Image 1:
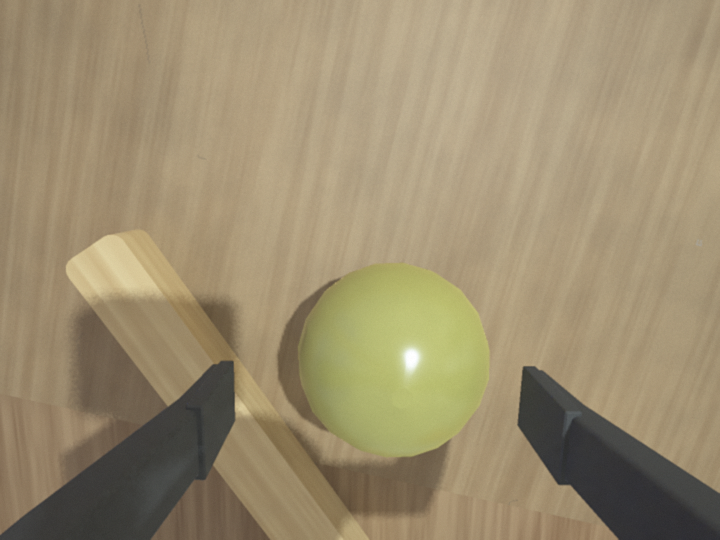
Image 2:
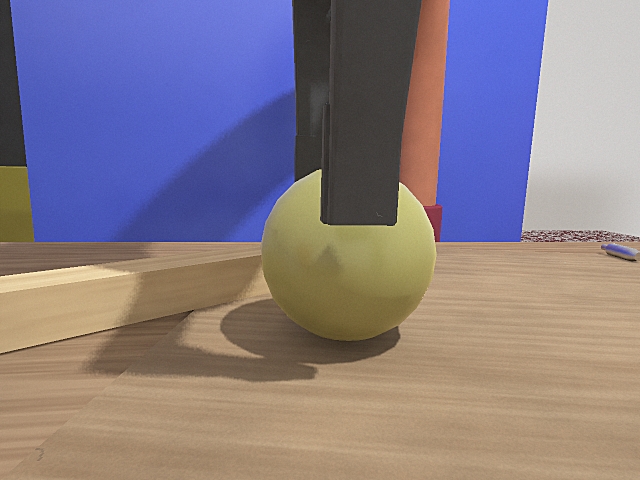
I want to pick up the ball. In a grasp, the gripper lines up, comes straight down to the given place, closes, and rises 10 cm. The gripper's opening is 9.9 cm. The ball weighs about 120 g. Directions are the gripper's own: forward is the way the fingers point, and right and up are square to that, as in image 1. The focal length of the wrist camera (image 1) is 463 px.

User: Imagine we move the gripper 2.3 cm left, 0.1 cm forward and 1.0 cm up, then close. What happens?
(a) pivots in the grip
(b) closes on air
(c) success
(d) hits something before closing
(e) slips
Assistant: d

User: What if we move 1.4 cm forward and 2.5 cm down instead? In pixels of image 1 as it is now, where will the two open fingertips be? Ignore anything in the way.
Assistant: [245, 435] and [501, 439]

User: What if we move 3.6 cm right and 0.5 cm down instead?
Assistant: [339, 405] and [619, 410]
